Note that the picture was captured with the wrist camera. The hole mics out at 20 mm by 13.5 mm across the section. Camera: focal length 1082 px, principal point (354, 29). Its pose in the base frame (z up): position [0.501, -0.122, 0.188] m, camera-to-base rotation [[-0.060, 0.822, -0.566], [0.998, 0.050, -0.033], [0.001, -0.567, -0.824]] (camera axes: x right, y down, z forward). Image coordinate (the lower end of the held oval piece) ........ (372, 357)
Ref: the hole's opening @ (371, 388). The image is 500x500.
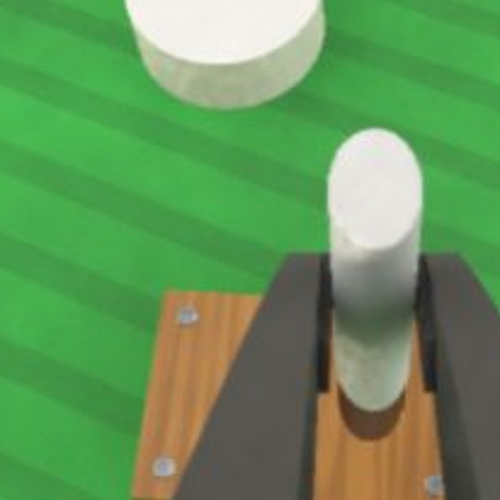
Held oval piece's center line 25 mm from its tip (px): (373, 289)
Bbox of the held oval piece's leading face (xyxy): [335, 306, 409, 410]
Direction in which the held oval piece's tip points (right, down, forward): [0.01, 0.66, 0.75]
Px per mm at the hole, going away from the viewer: 5.1
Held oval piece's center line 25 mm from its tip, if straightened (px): (375, 306)
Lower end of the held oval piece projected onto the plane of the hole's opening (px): (370, 396)
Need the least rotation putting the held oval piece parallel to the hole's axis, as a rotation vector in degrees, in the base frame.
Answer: [-1, 7, 0]
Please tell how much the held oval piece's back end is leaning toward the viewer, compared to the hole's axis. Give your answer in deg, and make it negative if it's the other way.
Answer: -7
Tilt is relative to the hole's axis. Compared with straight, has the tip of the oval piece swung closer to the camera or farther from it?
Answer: closer
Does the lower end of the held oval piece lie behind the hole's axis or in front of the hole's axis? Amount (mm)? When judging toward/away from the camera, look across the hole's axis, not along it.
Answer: In front, 1.6 mm
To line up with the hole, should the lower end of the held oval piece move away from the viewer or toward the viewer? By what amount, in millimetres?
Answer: Away, 1.6 mm
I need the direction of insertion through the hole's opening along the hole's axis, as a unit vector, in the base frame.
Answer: [0.00, 0.00, -1.00]
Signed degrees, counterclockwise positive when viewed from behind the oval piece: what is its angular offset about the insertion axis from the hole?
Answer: +3
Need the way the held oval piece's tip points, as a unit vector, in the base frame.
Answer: [0.11, 0.01, -0.99]
